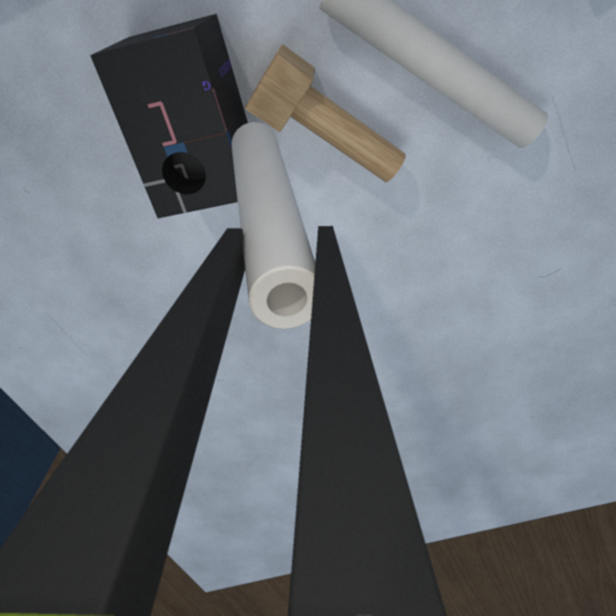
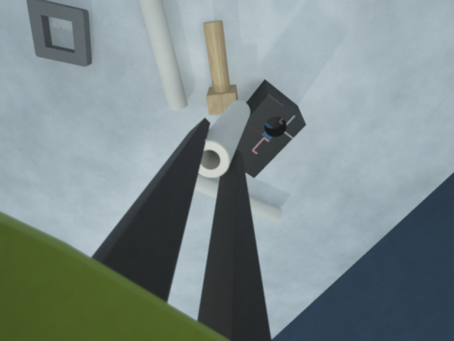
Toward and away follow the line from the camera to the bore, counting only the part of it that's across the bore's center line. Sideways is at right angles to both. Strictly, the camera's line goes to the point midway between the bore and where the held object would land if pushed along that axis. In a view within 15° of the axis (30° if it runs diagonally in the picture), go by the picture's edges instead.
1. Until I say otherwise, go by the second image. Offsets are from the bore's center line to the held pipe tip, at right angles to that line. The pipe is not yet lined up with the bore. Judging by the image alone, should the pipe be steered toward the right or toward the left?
Toward the right

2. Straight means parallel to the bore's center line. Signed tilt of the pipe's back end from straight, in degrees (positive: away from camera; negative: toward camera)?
-10°

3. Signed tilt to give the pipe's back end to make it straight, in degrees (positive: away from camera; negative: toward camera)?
+10°

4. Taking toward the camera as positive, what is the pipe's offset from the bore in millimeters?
18 mm

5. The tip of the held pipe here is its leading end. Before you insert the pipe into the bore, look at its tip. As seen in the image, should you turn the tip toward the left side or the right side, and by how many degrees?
The left side, 5 degrees
